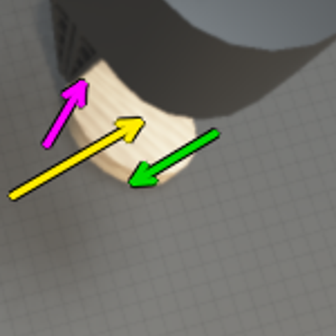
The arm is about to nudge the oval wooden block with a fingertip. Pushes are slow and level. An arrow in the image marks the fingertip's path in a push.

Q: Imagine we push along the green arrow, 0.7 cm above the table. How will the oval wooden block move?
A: It slides, and turns clockwise by about 45° (seen from above).

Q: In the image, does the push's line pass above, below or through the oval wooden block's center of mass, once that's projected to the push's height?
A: Below it

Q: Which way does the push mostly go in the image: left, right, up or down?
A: left

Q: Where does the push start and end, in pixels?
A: From (215, 133) to (133, 182)
